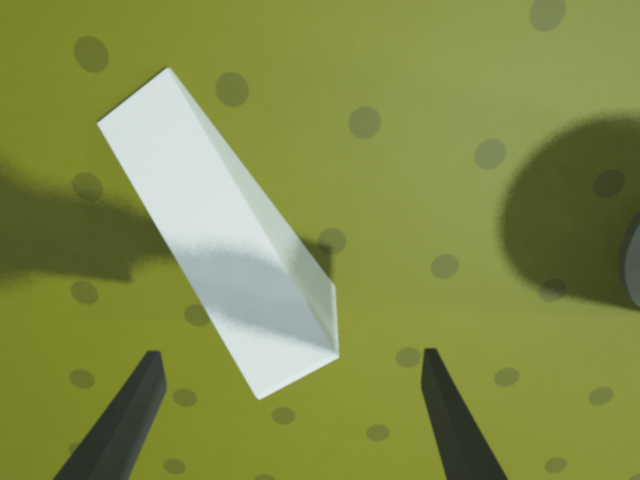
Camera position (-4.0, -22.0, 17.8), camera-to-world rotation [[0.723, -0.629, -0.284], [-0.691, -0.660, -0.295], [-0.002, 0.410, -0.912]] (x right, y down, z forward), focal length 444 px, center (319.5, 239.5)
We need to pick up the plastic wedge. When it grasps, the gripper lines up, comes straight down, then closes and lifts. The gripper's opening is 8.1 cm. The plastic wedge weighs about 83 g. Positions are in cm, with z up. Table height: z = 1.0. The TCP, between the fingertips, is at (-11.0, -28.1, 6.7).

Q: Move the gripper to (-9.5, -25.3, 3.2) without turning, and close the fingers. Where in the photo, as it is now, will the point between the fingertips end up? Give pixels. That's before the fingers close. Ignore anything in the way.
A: (274, 230)

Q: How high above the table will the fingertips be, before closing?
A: 2.2 cm

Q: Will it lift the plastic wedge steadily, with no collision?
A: No.

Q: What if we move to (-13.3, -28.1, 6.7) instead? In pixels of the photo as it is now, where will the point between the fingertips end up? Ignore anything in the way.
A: (244, 404)

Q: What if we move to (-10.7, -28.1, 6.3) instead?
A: (300, 353)

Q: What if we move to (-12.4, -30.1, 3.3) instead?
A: (309, 356)

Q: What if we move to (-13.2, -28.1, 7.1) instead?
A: (244, 411)

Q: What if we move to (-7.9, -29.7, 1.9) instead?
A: (383, 267)
